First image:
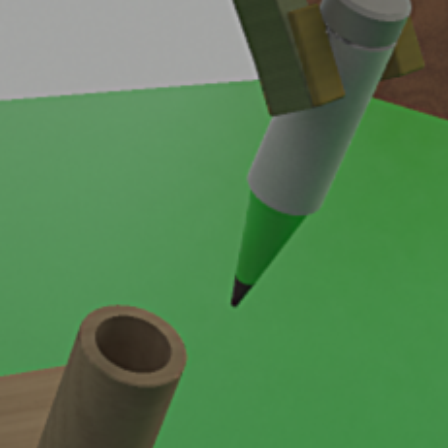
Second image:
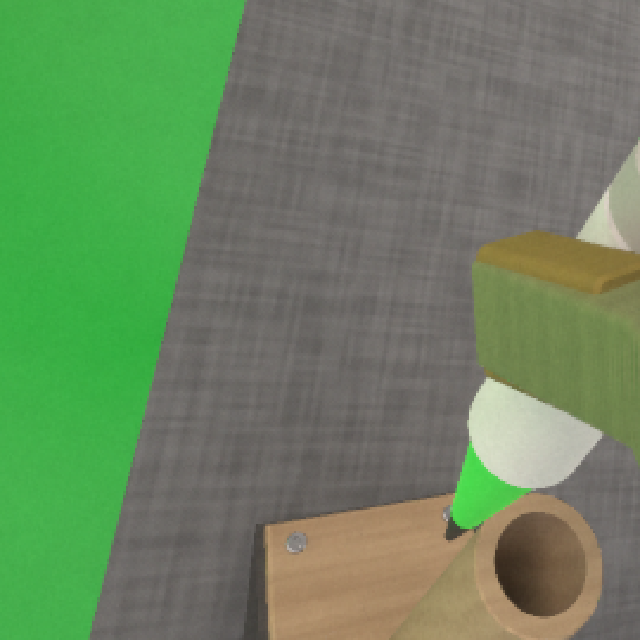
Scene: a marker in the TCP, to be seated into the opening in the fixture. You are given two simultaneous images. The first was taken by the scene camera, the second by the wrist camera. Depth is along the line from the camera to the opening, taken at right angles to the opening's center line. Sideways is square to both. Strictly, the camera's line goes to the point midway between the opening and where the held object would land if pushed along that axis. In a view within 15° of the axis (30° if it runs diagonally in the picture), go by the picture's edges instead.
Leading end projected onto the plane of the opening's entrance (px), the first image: (219, 340)
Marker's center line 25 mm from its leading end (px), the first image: (270, 221)
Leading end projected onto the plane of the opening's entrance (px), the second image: (424, 568)
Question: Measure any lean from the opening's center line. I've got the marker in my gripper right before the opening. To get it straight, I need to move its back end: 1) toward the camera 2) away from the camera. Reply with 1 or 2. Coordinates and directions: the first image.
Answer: 1
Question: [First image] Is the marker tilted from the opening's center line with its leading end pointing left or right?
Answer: Left
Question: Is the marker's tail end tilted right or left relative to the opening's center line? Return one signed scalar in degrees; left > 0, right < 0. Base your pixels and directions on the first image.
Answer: -2
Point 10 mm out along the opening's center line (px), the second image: (565, 536)
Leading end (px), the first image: (233, 304)
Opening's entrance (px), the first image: (133, 344)
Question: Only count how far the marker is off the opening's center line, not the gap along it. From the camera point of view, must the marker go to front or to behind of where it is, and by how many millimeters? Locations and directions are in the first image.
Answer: To front, 11.7 mm
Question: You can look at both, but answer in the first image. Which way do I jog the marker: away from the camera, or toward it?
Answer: toward
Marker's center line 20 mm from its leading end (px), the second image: (493, 476)
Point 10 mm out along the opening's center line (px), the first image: (145, 312)
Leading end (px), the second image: (450, 535)
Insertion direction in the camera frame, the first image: [-0.22, 0.78, 0.59]
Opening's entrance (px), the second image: (541, 562)
